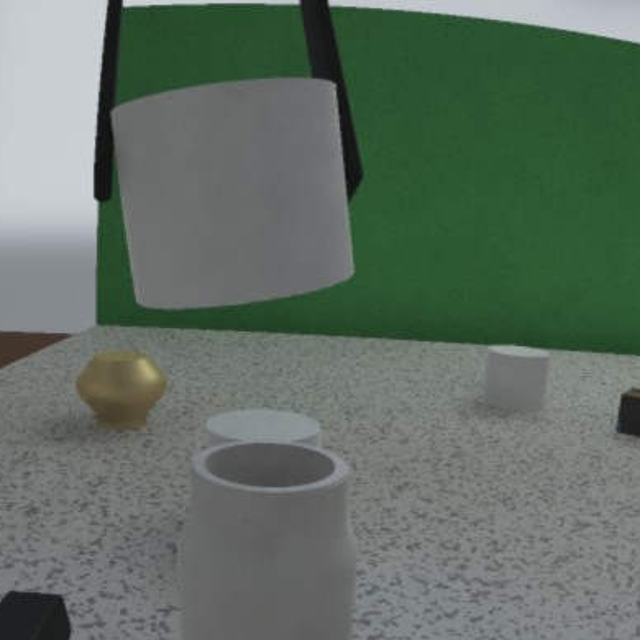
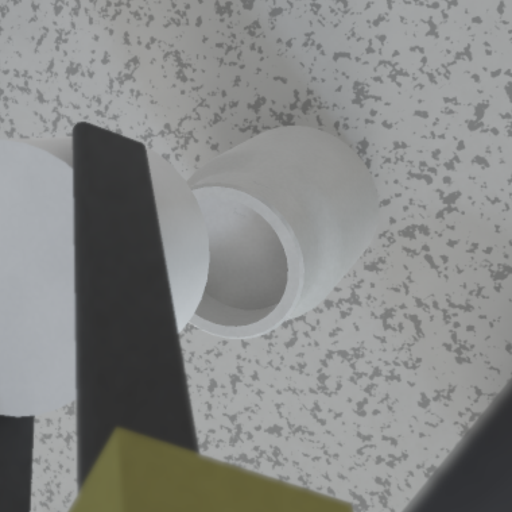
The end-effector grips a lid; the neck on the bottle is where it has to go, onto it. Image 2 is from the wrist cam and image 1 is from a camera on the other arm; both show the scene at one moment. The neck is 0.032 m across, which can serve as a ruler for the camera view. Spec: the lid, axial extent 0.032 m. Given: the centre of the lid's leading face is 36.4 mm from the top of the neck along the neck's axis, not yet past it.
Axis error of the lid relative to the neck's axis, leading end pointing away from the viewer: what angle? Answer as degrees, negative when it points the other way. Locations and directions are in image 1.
4

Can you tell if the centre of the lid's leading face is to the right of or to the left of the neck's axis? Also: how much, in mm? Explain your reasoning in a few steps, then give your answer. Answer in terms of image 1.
Leading end at (245, 284), neck at (269, 463)
Gap along the axis ≈ 36.4 mm
Pushed straight on, it lands at (240, 487)
Its miss has a component of 29.1 px to the left
Scale that way ≈ 5.26 px/mm
Offset = 29.1 / 5.26 = 5.5 mm
Answer: Left, 5.5 mm

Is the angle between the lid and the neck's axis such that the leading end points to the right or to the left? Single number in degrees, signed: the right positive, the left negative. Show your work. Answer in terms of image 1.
Leading end at (245, 284)
30 mm back along its center line: (223, 108)
If it were straight, that would be at (253, 108)
The difference has a component of 29.1 px to the left
At about 6.03 px/mm, that's 29.1 / 6.03 = 4.8 mm
Its back end leans asin(4.8 / 30) = 9° that way, so its leading end points to the right
Answer: 9

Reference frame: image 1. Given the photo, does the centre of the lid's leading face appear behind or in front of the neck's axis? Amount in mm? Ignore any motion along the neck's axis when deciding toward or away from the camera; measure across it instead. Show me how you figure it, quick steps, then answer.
Image 1: leading end at (245, 284), neck at (269, 463)
Image 2: leading end at (101, 247), neck at (222, 262)
Let g be the gap along the axis, d the offset away from image 1's camera, and s the offset to the right in image 1
s ≈ -5.5 mm
In image 1 it looks 29.7 mm out along the axis: 0.94 g + 0.33 d + 0.01 s = 29.7
In image 2 it looks -14.0 mm across the axis (down is positive): 0.99 d + 0.1 s = -14.0
Solving: g = 36.4 mm, d = -13.6 mm
Answer: In front, 13.6 mm
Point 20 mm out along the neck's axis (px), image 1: (272, 364)
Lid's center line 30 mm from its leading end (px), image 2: (7, 275)
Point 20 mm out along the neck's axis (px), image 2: (180, 296)
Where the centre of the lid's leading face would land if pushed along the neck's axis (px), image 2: (190, 195)
